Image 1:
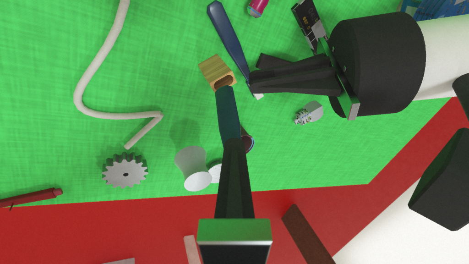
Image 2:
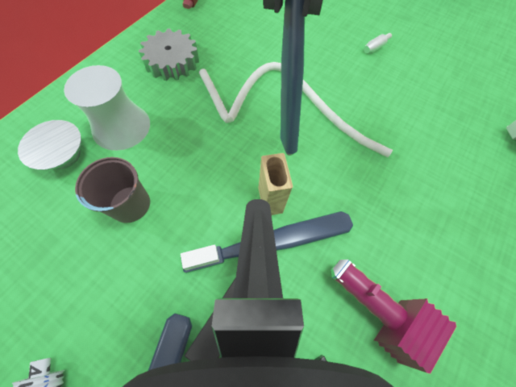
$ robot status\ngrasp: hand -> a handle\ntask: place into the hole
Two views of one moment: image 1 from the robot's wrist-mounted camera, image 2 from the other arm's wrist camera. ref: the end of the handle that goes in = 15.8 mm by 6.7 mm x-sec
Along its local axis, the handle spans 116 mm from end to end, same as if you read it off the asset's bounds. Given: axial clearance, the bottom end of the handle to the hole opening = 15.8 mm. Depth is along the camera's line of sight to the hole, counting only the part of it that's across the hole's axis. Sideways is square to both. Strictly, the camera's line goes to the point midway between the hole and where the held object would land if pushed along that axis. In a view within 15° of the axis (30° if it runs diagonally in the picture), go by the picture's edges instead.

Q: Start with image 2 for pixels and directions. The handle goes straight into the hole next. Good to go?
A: No. Tilt the handle's rear end 9 deg right and 14 deg toward the camera, pivoting on its leading end. Shift the handle 3.5 mm left and 5.7 mm toward the camera. Then push it straight in.
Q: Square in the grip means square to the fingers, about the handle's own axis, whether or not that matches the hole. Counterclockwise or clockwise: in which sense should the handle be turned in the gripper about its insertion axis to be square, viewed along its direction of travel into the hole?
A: Clockwise
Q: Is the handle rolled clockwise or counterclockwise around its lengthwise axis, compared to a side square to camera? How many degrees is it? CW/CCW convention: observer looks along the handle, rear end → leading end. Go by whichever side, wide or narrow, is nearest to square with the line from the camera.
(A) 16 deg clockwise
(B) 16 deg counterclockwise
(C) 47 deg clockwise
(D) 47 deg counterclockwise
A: B
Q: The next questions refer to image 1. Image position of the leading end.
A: (223, 88)
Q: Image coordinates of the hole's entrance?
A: (223, 82)
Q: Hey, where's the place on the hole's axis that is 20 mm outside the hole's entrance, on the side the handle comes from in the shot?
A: (231, 93)
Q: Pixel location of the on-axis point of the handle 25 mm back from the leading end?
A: (226, 108)
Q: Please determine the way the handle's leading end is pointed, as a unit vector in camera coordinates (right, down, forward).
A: [-0.13, -0.74, 0.66]
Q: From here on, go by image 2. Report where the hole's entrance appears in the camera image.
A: (276, 171)
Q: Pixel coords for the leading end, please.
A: (288, 149)
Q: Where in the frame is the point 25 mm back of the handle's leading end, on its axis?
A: (290, 108)
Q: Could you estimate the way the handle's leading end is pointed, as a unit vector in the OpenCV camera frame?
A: [0.06, 0.63, 0.78]
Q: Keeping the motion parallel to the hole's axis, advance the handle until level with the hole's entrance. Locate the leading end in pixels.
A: (284, 164)
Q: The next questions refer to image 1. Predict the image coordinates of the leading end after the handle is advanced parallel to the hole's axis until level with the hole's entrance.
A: (217, 80)
